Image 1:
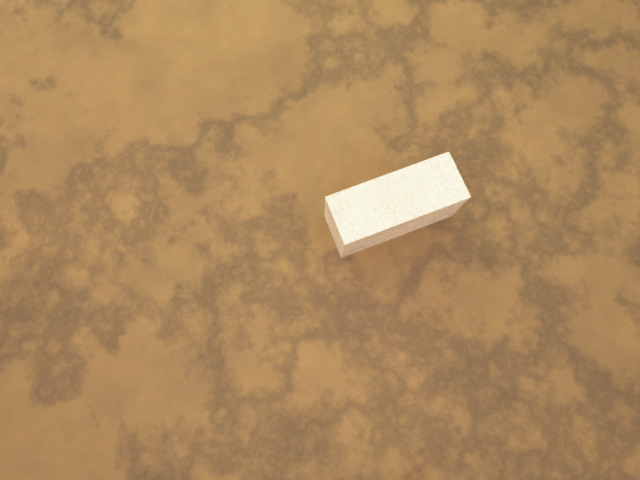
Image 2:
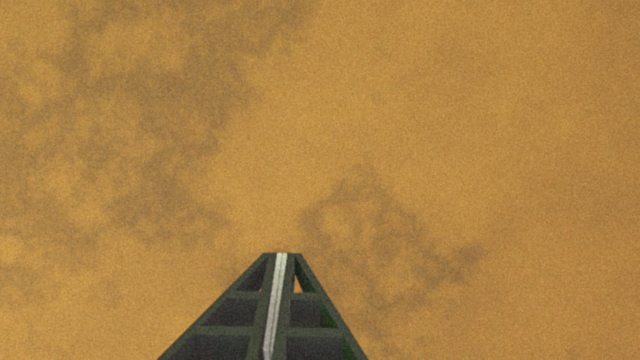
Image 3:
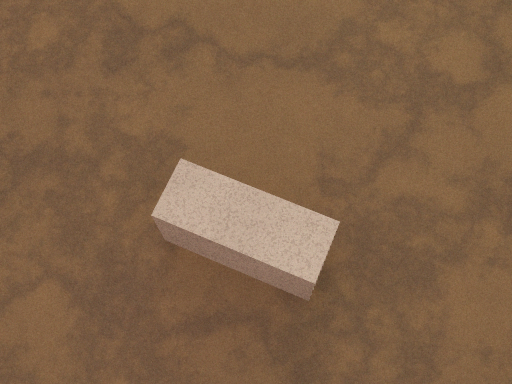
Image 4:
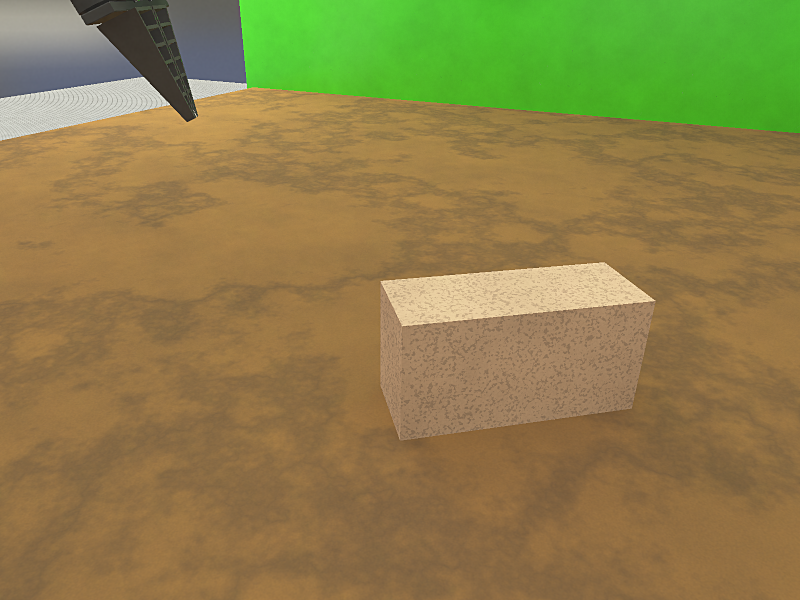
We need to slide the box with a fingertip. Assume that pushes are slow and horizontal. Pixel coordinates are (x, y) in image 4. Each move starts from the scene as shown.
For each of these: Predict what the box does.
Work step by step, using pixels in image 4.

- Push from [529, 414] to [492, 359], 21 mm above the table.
Center of mass: [508, 346]
Looking along the push, its line passes 8 mm left of the center of mass.
Pushing on the left turns it clockwise.
Answer: It slides, and turns clockwise by about 35° (seen from above).

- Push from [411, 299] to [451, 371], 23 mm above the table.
Center of mass: [508, 346]
Looking along the push, its line passes 27 mm right of the center of mass.
Pushing on the right turns it counterclockwise.
Answer: It slides, and turns counterclockwise by about 40° (seen from above).

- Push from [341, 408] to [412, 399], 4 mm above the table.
Center of mass: [508, 346]
The line of the push goes through the center of mass.
That leaves almost no lever to turn it.
Answer: It slides along with almost no turn.

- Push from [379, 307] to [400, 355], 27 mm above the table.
Center of mass: [508, 346]
Looking along the push, its line passes 43 mm right of the center of mass.
Pushing on the right turns it counterclockwise.
Answer: It slides, and turns counterclockwise by about 25° (seen from above).

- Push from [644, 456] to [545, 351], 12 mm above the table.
Center of mass: [508, 346]
Looking along the push, its line passes 22 mm right of the center of mass.
Pushing on the right turns it counterclockwise.
Answer: It slides, and turns counterclockwise by about 30° (seen from above).

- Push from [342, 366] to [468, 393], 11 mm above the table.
Center of mass: [508, 346]
Looking along the push, its line passes 19 mm right of the center of mass.
Pushing on the right turns it counterclockwise.
Answer: It slides, and turns counterclockwise by about 10° (seen from above).
